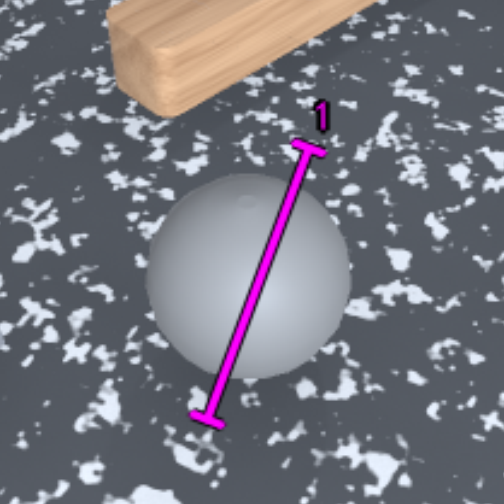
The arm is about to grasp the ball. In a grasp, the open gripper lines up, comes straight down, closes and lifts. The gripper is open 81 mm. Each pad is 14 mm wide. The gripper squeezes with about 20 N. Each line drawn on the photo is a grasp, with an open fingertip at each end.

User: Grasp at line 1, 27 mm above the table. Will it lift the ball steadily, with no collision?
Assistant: Yes.
